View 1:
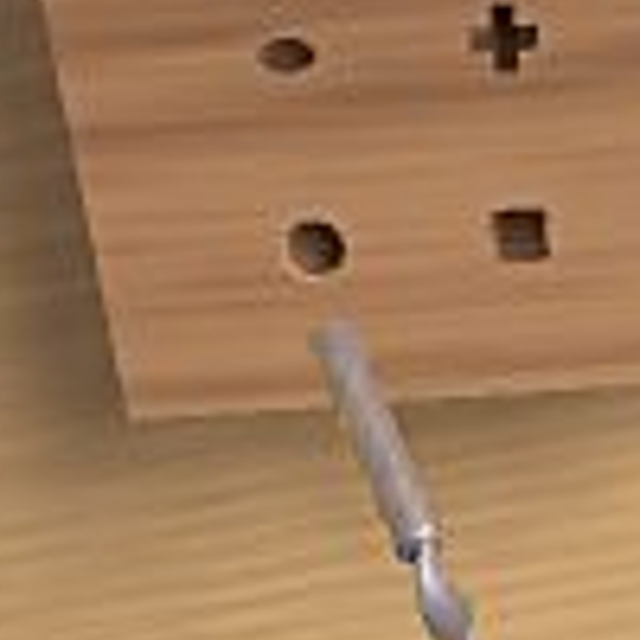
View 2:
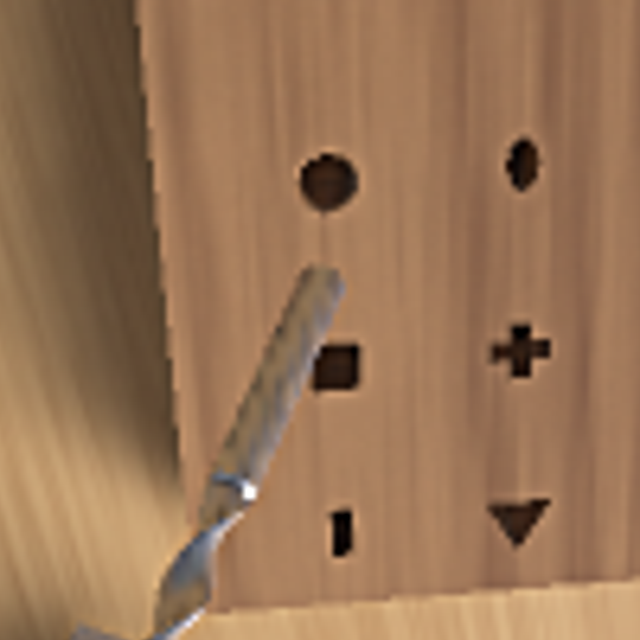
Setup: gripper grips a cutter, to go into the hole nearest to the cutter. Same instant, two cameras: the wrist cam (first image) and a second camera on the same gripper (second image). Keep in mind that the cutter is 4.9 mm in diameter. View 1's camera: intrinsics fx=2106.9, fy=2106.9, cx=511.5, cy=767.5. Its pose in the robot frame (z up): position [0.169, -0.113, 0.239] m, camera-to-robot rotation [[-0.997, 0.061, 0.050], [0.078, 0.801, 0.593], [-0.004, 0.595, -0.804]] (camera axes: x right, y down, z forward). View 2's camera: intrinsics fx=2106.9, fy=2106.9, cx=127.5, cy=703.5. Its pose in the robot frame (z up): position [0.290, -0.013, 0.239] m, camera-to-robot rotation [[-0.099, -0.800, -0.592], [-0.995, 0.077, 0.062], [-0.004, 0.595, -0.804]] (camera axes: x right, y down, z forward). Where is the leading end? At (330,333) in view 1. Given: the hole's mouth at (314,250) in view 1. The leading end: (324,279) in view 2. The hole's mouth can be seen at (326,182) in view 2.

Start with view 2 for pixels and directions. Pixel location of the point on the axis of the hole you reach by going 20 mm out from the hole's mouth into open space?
(341,261)
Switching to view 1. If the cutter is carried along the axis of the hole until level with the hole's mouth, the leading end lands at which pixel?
(342,263)
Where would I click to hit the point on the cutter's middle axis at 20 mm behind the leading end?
(391,478)
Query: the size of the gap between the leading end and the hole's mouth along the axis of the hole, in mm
17.7
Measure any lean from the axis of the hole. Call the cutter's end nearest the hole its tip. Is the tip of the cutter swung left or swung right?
It's swung left.
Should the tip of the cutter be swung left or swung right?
It should be swung right.
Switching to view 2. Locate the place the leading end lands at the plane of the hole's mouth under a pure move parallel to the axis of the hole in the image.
(312,208)
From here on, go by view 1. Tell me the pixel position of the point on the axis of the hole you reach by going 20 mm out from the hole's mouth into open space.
(298,329)
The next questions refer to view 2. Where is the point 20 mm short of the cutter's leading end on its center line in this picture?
(260,422)
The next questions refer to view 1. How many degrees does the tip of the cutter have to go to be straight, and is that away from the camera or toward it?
18°, away from the camera
